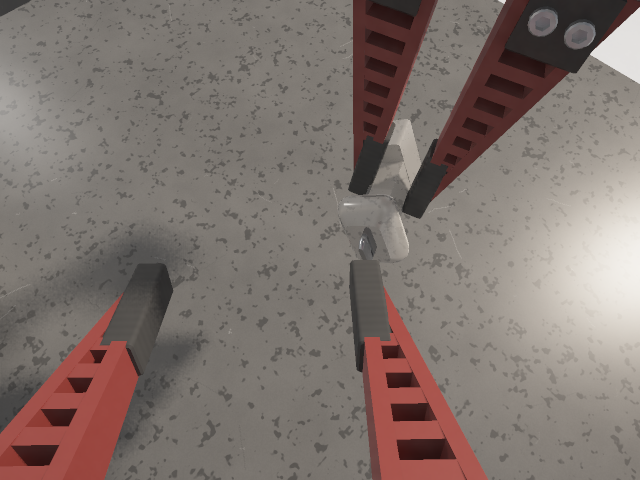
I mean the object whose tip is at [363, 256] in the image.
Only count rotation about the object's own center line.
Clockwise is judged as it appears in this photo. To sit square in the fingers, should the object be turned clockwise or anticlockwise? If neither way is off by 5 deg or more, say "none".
Clockwise

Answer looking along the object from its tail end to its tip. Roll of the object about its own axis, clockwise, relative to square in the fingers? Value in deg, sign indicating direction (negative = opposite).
31.8

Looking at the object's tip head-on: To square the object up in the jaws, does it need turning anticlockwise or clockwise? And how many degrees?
31.8 deg clockwise

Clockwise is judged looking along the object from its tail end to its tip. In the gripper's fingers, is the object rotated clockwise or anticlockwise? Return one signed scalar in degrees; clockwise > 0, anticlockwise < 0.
31.8
